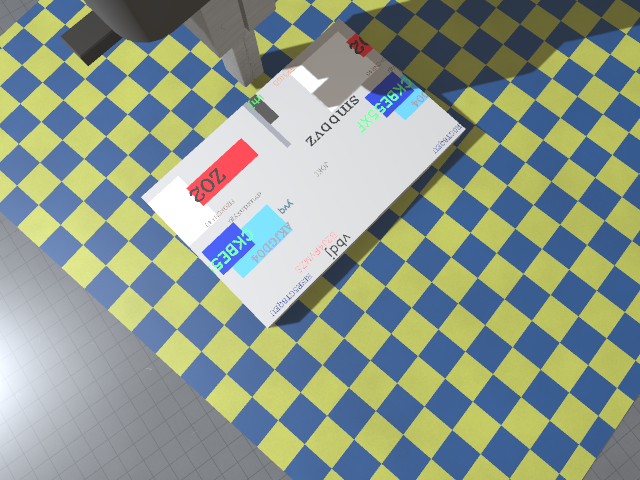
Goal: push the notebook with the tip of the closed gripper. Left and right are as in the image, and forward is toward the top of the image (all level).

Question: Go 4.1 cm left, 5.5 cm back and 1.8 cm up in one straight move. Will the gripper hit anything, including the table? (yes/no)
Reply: no
